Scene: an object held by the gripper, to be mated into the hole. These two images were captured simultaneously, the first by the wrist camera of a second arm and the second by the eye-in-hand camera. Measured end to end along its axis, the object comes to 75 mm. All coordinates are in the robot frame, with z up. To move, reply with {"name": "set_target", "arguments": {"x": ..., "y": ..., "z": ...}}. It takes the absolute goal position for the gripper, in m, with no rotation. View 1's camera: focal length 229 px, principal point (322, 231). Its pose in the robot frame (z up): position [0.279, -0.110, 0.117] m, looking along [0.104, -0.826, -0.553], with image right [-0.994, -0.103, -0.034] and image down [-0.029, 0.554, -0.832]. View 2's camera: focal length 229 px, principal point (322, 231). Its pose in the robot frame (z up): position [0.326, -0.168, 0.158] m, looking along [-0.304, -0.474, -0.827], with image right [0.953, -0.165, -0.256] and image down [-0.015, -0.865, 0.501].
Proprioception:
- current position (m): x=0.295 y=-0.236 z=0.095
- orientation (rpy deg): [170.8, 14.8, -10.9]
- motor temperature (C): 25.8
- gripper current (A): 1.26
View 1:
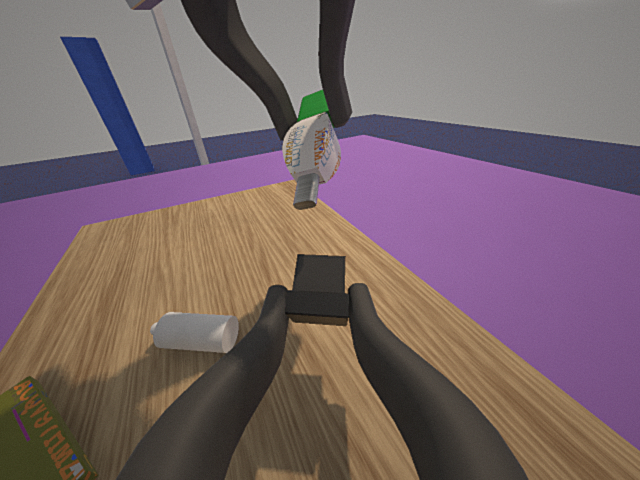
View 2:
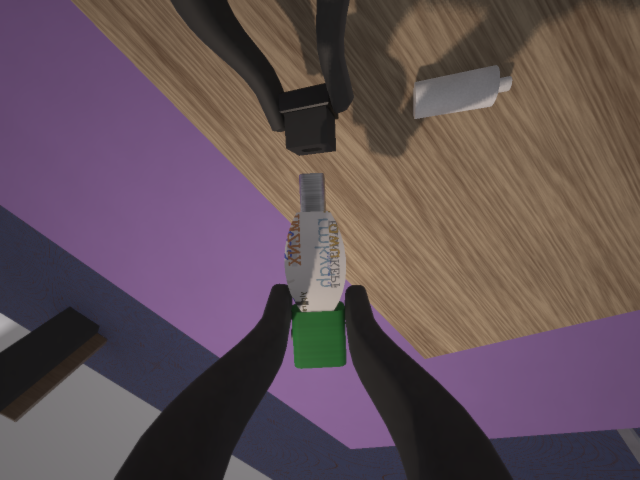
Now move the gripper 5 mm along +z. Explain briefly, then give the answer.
Now at x=0.295 y=-0.236 z=0.095
Move by x=0.000 y=0.000 z=0.005
x: 0.295 + 0.000 = 0.295
y: -0.236 + 0.000 = -0.236
z: 0.095 + 0.005 = 0.100
Answer: {"name": "set_target", "arguments": {"x": 0.295, "y": -0.236, "z": 0.100}}
